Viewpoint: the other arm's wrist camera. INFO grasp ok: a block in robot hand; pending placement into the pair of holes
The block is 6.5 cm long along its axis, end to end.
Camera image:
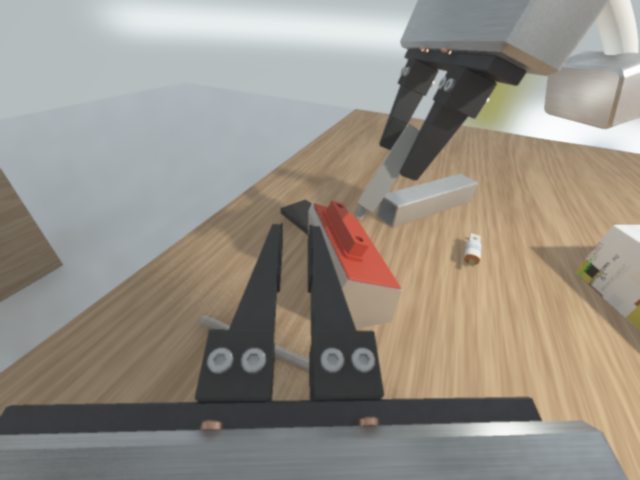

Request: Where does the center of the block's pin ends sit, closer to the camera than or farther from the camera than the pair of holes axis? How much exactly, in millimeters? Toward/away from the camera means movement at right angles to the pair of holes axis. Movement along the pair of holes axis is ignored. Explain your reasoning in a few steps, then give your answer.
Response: Leading end at (360, 211), pair of holes at (348, 221)
Gap along the axis ≈ 12.8 mm
Pushed straight in, it lands at (352, 224)
Its miss has a component of 1.3 px closer to the camera
Scale that way ≈ 0.49 px/mm
Offset = 1.3 / 0.49 = 2.7 mm
Answer: closer, 2.7 mm

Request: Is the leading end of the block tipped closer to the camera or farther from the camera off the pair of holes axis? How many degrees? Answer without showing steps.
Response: closer, 6 degrees

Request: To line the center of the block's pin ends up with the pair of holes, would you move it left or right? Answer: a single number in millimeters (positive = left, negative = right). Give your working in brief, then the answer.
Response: Leading end at (360, 211), pair of holes at (348, 221)
Gap along the axis ≈ 12.8 mm
Pushed straight in, it lands at (352, 224)
Its miss has a component of 4.8 px right
Scale that way ≈ 1.3 px/mm
Offset = 4.8 / 1.3 = 3.7 mm
Answer: 3.7

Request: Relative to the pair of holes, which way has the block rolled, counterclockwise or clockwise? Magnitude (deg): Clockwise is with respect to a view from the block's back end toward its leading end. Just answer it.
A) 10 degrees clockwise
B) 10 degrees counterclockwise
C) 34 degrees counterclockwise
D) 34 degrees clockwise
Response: D

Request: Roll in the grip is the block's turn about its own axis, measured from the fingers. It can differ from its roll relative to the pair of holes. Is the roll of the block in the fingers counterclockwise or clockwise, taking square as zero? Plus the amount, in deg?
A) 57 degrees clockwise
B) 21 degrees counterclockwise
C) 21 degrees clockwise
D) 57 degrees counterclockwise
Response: C
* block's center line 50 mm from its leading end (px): (400, 151)
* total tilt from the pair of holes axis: 7 degrees
